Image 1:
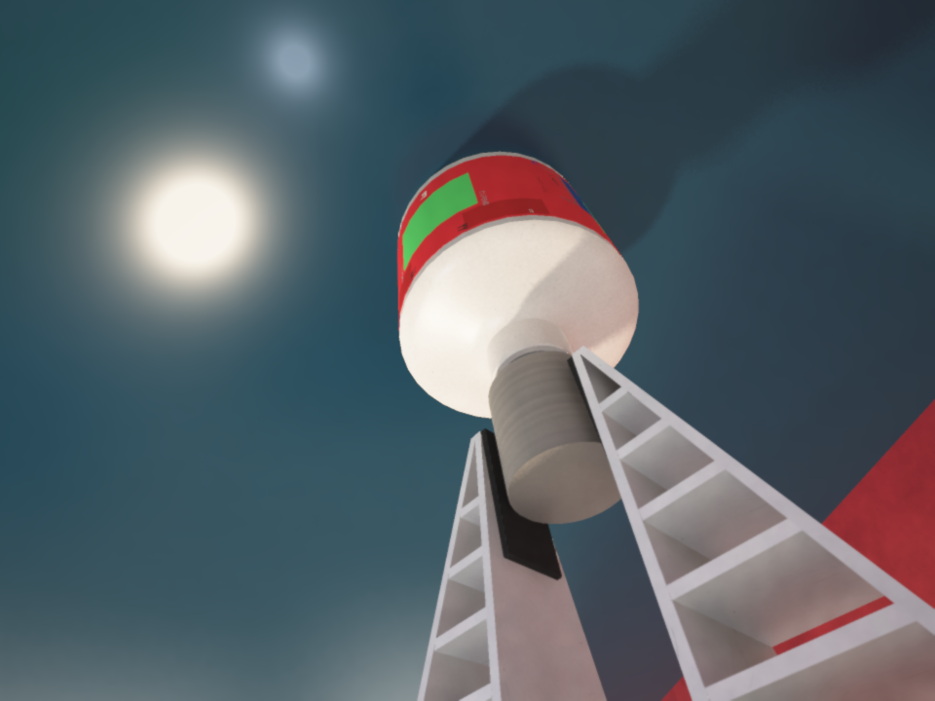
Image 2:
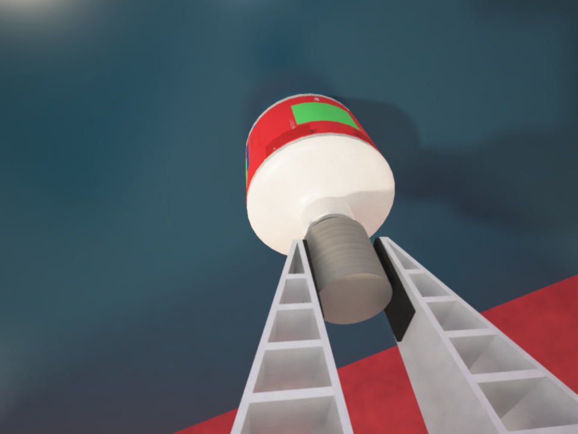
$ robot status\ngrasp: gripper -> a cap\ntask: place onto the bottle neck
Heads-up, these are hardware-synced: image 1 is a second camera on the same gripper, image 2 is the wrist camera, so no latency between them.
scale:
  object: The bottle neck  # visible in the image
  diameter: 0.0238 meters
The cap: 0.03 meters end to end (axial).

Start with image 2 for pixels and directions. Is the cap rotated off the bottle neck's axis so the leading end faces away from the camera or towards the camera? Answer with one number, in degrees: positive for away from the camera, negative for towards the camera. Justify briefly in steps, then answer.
If it were straight, the cap would be seen about 45° from end-on
It's seen about 45° from end-on
Its rear end leans 45 - 45 = 0°
Answer: 0
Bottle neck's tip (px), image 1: (535, 379)
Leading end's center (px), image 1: (540, 392)
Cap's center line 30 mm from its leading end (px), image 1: (570, 485)
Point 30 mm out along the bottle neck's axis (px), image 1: (564, 466)
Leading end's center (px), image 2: (334, 242)
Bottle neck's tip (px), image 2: (331, 234)
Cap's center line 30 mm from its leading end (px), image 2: (353, 300)
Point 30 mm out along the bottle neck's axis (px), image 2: (348, 288)
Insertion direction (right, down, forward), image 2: [-0.11, -0.61, 0.78]
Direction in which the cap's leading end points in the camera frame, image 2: [-0.11, -0.61, 0.78]
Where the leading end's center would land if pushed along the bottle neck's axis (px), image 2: (331, 234)
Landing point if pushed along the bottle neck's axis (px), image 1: (536, 378)
